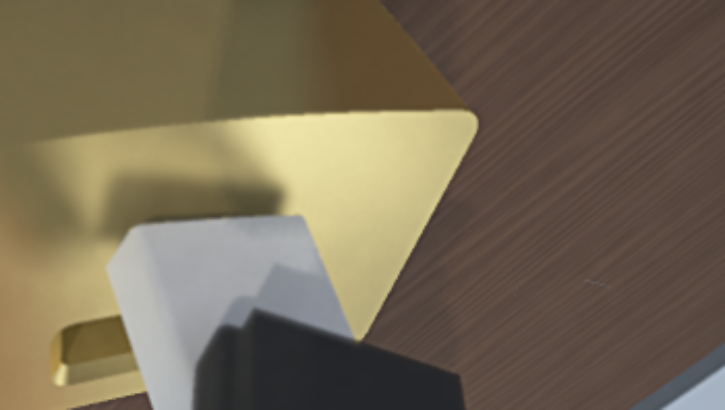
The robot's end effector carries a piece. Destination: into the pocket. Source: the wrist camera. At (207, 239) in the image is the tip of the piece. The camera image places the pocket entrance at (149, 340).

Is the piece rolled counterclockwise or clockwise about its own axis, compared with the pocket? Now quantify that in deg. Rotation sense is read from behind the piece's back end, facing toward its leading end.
12° clockwise
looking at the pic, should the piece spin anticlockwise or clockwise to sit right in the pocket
anticlockwise
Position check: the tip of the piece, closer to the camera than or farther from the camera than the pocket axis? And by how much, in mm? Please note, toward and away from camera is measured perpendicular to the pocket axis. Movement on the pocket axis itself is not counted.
18.0 mm closer
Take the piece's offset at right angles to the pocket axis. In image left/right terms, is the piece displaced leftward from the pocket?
No
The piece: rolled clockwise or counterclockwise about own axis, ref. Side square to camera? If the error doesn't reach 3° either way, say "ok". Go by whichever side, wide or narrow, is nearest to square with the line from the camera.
clockwise
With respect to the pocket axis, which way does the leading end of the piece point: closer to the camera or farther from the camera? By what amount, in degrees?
14° closer
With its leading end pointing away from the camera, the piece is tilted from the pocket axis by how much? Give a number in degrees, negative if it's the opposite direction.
-14
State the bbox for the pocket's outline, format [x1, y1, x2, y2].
[63, 301, 236, 379]
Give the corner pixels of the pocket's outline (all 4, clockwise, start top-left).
(65, 334), (236, 301), (222, 345), (63, 379)
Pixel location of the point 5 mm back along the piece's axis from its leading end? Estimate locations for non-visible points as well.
(222, 278)
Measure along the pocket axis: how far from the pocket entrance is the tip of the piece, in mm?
2.1 mm
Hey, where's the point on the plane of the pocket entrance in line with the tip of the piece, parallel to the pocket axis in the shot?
(201, 226)
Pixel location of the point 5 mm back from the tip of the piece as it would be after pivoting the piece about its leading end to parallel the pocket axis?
(222, 272)
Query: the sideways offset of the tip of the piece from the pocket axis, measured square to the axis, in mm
21.2
